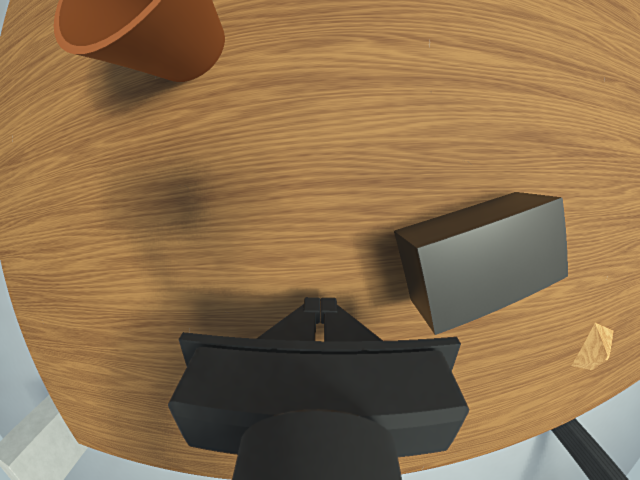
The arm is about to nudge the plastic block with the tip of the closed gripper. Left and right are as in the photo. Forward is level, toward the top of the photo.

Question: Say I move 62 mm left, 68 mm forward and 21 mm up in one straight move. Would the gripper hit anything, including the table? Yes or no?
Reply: No
